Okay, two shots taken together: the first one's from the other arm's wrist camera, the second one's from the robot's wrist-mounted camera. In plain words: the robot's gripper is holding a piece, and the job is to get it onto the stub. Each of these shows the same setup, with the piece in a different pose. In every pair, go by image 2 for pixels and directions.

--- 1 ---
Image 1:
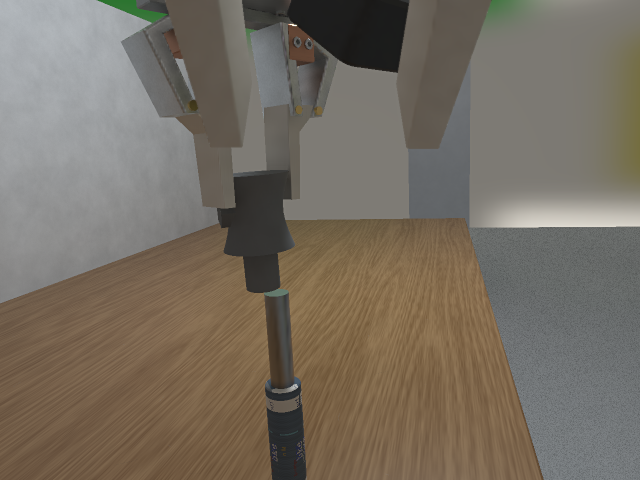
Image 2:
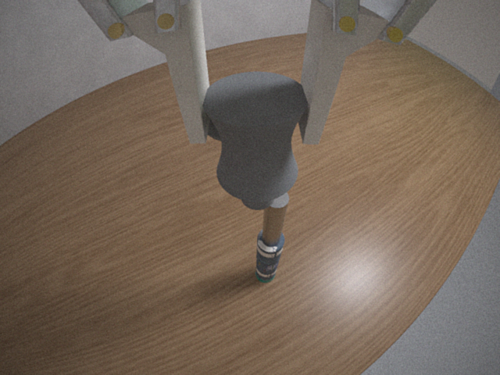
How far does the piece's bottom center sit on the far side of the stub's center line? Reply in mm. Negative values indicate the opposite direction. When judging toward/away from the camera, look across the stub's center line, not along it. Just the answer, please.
-4

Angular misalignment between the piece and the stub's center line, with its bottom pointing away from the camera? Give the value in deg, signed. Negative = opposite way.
0

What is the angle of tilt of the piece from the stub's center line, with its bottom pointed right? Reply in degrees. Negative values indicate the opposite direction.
2

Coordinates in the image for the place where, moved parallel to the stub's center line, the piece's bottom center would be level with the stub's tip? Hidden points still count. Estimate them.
(257, 202)

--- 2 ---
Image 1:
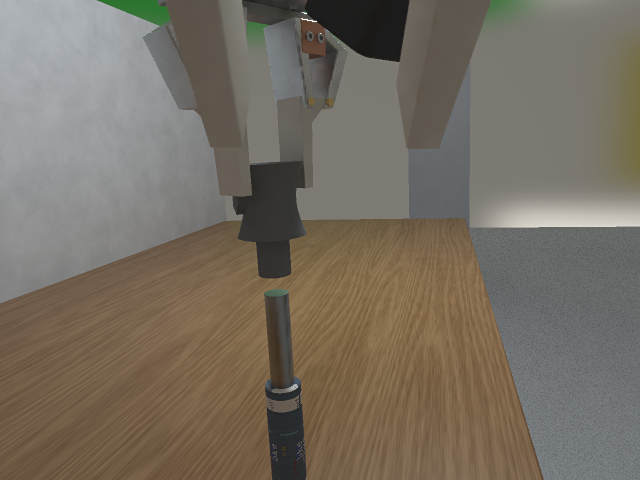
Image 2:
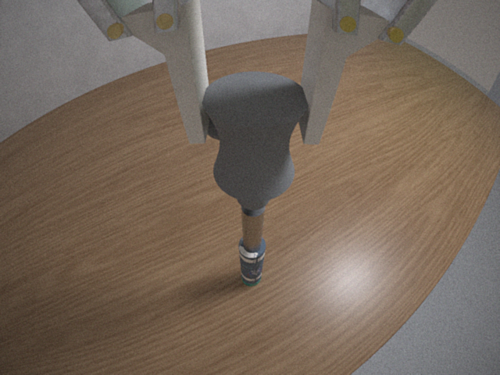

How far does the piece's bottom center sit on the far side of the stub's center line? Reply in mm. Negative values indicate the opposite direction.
0

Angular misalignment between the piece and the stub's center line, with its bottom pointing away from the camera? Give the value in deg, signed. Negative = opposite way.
0

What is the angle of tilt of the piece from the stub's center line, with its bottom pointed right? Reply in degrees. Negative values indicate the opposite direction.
0

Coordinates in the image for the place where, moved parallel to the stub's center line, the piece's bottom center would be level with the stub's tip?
(253, 206)

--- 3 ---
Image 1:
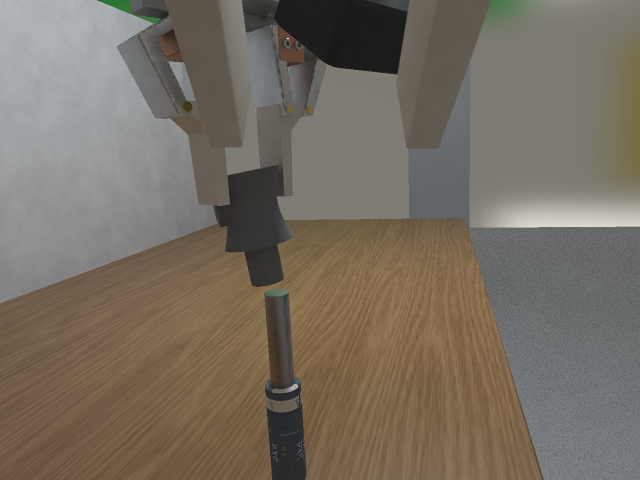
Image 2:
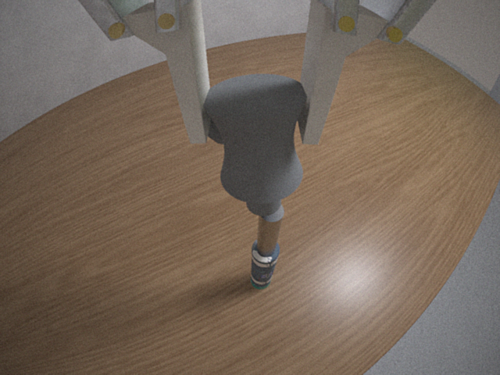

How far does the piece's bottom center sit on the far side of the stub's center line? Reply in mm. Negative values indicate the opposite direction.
0

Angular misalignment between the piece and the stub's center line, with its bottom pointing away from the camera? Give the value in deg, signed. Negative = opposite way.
-5

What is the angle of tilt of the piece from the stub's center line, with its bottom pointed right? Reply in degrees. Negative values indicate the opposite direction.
6

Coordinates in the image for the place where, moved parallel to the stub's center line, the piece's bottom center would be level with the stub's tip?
(263, 209)

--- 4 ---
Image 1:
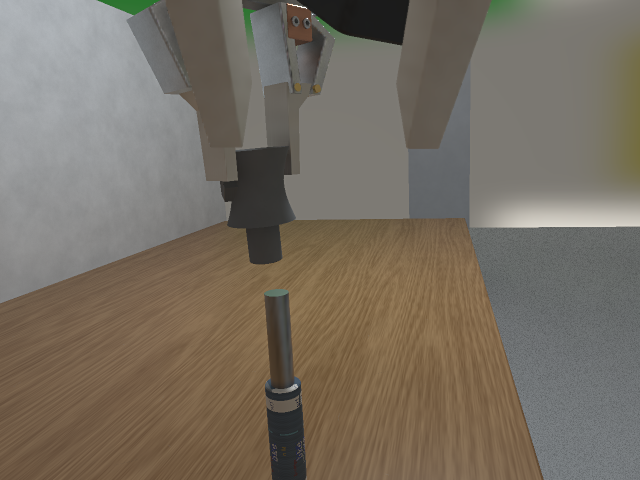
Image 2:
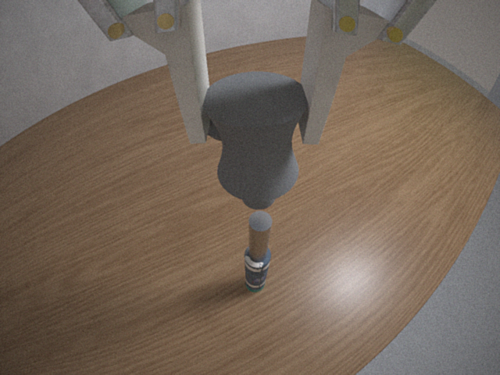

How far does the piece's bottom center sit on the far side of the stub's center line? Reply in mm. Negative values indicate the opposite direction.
5

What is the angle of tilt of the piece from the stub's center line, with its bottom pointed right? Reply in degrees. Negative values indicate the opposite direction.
3

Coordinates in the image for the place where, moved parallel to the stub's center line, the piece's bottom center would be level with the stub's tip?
(257, 213)

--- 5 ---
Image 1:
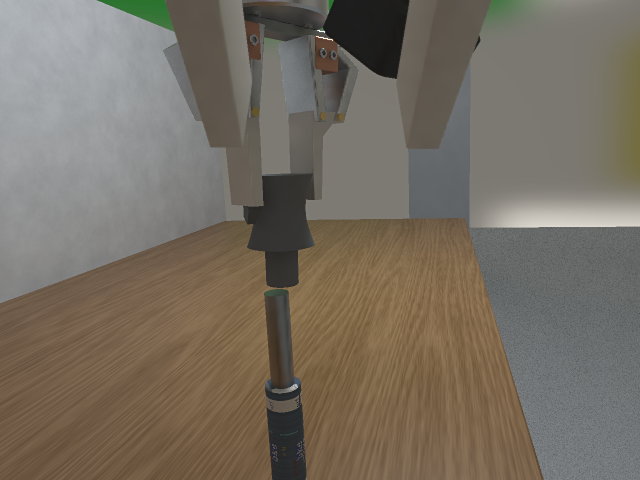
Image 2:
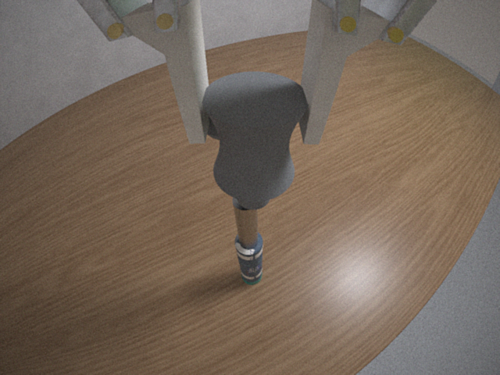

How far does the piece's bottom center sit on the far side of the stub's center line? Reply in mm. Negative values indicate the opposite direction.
0

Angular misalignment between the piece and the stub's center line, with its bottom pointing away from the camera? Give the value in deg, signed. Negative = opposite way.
0

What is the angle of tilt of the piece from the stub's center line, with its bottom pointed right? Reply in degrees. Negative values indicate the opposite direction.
-2

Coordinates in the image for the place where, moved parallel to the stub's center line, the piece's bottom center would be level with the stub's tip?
(253, 199)

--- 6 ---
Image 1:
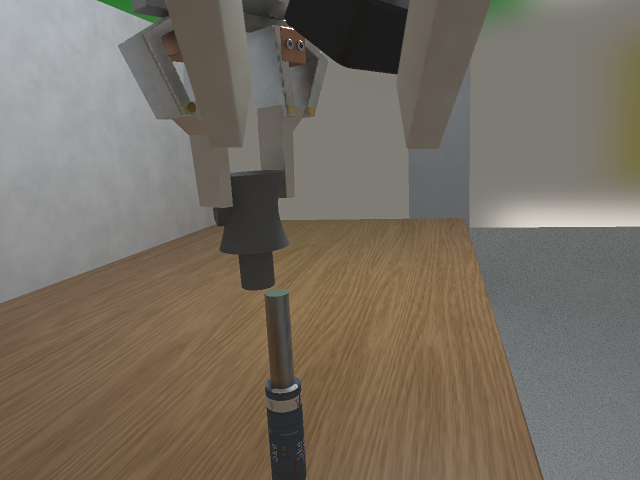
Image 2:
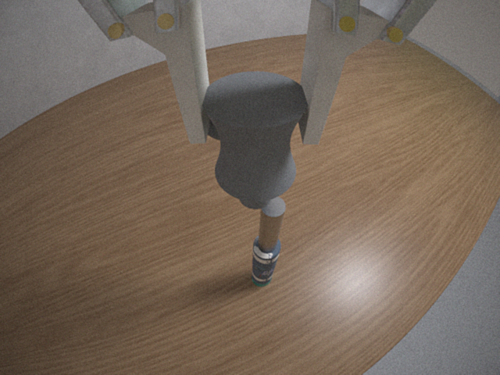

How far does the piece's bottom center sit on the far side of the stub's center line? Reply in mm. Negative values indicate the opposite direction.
2

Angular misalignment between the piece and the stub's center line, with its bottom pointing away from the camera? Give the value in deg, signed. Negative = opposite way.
0

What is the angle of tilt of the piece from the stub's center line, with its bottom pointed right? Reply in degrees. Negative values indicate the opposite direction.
1

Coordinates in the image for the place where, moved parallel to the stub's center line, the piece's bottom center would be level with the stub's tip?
(255, 201)
